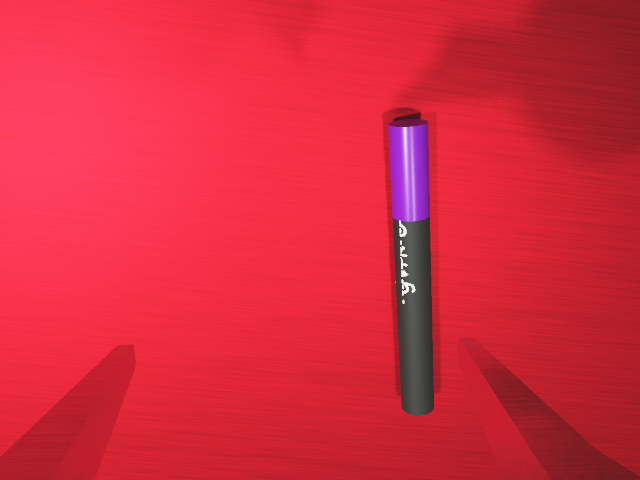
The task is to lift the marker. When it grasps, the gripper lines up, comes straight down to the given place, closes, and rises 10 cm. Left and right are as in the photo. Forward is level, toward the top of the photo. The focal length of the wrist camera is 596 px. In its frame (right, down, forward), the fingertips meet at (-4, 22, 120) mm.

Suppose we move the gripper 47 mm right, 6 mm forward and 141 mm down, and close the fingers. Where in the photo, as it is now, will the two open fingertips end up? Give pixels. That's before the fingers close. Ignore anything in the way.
(328, 158) and (481, 157)

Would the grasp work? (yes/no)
yes
